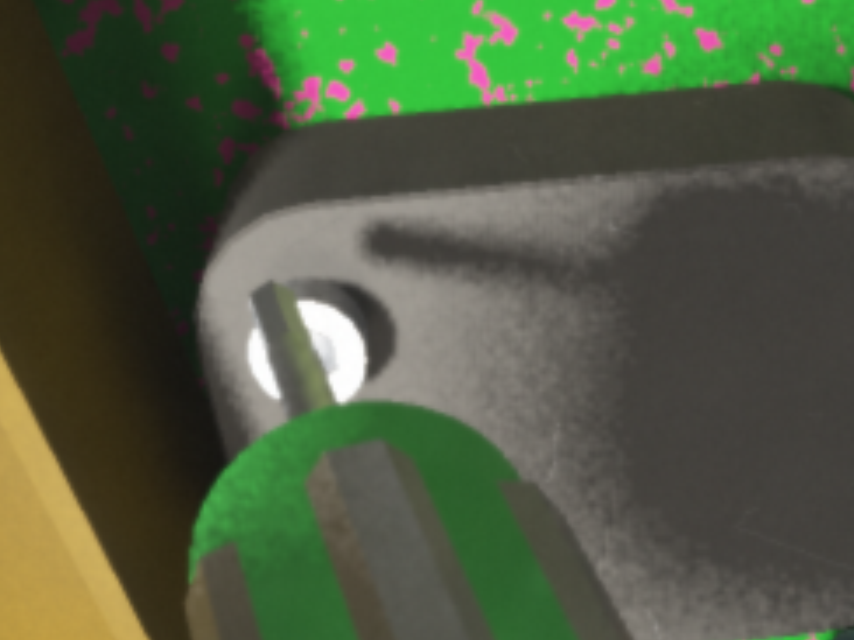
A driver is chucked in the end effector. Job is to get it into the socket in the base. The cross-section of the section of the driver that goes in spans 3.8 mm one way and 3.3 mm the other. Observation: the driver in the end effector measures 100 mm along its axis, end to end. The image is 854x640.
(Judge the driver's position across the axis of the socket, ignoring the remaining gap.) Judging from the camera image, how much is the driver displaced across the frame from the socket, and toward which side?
3 mm toward the left
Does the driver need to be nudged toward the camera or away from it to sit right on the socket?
Away from it
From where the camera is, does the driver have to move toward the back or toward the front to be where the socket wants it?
back
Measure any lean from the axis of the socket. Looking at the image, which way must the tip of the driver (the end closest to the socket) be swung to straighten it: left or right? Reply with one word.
right
